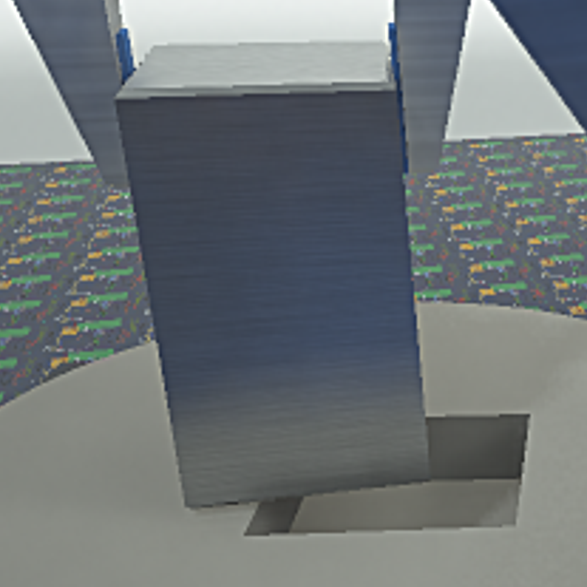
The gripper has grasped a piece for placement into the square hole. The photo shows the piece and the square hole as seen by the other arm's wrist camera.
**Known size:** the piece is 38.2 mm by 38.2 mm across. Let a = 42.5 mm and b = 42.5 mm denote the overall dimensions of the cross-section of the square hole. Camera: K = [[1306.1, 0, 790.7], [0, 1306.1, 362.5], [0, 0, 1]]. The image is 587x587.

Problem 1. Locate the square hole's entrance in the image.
(400, 469)

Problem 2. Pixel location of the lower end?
(313, 447)

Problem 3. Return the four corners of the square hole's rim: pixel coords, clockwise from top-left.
(300, 419), (530, 413), (515, 526), (243, 536)

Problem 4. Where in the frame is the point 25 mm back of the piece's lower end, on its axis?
(297, 316)

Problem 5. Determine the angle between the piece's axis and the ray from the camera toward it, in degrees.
64°

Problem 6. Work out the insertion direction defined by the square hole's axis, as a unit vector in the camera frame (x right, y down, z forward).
[-0.03, 0.92, 0.39]

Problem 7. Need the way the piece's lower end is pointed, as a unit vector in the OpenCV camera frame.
[-0.03, 0.92, 0.39]

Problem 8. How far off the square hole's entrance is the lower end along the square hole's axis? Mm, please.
1.5 mm

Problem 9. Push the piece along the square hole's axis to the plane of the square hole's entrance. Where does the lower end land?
(314, 454)

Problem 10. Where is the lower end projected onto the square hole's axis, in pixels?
(399, 461)

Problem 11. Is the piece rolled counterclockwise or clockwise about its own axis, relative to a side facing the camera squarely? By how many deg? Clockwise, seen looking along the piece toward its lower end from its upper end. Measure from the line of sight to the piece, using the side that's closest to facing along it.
Clockwise, 4°

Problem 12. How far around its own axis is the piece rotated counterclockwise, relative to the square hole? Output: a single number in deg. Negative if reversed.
10

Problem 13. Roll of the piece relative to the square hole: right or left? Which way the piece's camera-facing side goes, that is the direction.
Right

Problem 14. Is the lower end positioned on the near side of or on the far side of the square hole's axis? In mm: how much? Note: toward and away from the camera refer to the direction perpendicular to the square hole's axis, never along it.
Far side, 9.8 mm

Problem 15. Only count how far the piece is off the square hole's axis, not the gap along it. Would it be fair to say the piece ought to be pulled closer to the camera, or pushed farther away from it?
pulled
